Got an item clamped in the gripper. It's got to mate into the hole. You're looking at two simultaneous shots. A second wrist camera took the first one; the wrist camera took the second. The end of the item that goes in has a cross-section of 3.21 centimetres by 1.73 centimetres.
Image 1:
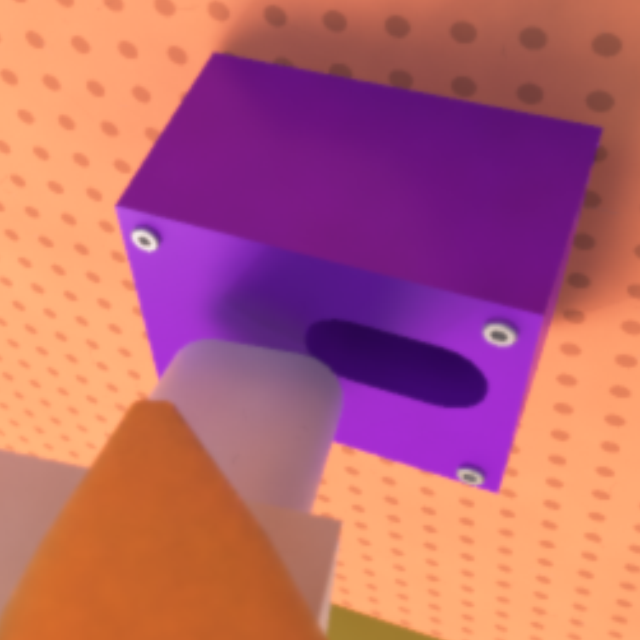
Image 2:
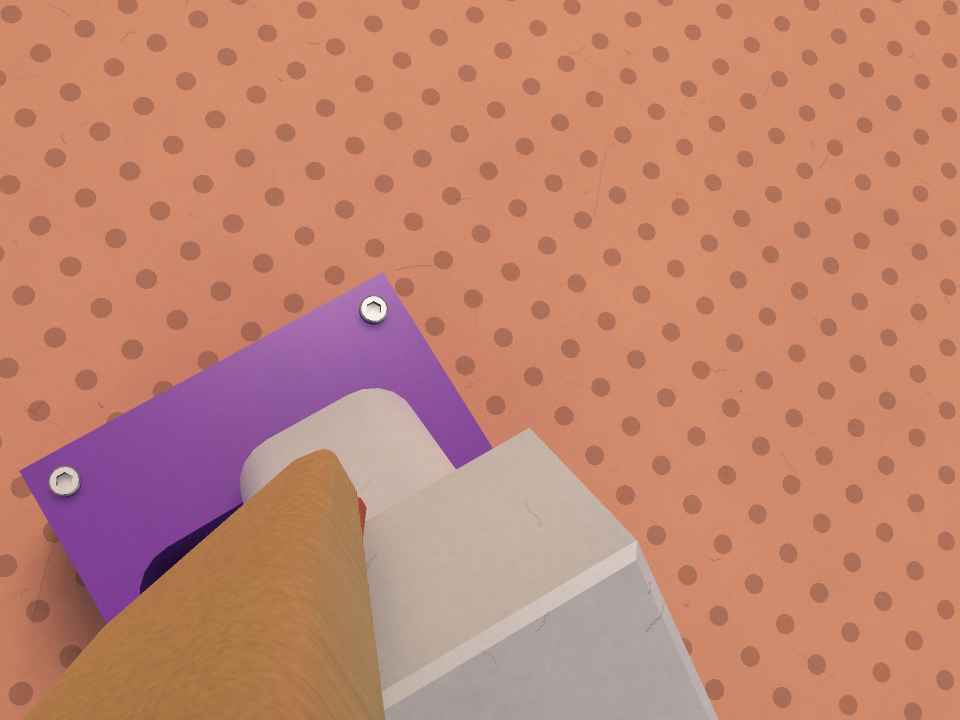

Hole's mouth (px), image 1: (393, 364)
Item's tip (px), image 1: (254, 389)
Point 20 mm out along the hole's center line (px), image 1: (355, 459)
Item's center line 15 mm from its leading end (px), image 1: (235, 429)
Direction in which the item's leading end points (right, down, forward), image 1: [0.27, -0.40, 0.88]
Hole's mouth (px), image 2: (233, 568)
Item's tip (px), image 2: (331, 458)
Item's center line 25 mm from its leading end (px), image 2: (360, 521)
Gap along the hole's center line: 9 mm
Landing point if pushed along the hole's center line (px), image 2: (327, 465)
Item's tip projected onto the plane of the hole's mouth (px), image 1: (272, 351)
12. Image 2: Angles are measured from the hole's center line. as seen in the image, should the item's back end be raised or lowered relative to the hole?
it should be raised.
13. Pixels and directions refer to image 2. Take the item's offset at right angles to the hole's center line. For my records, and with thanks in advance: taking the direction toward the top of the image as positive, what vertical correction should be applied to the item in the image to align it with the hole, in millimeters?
-18 mm
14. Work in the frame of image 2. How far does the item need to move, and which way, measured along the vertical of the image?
18 mm toward the bottom
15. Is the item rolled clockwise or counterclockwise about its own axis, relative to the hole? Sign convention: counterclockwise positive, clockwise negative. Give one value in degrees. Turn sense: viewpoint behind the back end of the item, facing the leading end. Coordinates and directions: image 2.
0
